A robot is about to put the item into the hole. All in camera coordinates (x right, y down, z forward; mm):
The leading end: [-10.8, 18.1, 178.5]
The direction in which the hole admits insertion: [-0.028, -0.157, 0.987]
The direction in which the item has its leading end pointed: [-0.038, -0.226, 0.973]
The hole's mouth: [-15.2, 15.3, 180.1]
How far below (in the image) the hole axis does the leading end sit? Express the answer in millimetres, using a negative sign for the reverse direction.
2
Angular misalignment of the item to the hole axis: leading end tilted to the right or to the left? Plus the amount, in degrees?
left, 0.6°
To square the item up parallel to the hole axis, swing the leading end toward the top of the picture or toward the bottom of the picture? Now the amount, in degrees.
down, 4.0°
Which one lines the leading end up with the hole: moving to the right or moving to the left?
left
